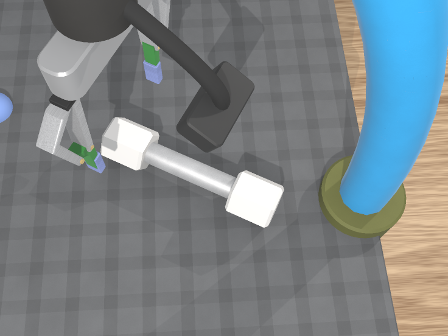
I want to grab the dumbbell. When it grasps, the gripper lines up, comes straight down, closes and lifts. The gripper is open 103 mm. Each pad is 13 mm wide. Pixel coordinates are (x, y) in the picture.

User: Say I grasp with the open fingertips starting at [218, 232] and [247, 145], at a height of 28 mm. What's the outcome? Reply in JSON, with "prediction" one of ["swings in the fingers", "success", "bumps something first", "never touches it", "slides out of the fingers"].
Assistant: {"prediction": "slides out of the fingers"}
